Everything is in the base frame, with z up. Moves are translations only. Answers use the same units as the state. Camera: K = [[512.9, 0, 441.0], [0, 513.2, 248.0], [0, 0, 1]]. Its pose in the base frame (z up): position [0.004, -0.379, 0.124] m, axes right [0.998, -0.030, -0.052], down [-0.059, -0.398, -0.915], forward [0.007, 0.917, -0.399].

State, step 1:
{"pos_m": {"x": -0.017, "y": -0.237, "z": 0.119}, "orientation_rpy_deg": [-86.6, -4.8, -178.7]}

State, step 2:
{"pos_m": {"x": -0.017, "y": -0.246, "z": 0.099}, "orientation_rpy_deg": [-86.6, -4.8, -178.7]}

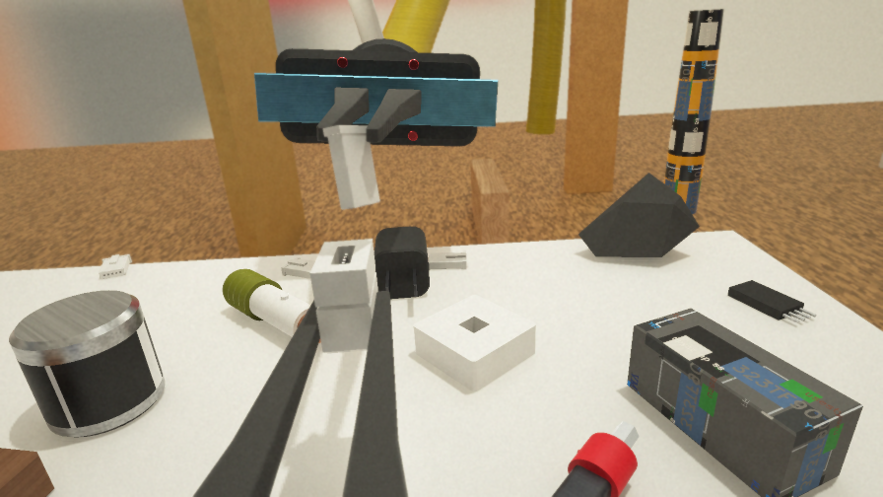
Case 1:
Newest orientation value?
[-86.6, -4.8, -178.7]
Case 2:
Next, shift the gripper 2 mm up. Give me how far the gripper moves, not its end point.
{"x": 0.000, "y": 0.000, "z": 0.002}
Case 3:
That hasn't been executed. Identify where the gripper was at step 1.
{"x": -0.017, "y": -0.237, "z": 0.119}
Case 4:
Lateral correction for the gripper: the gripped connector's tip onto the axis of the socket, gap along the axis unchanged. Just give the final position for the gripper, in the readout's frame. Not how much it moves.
{"x": -0.023, "y": -0.251, "z": 0.099}
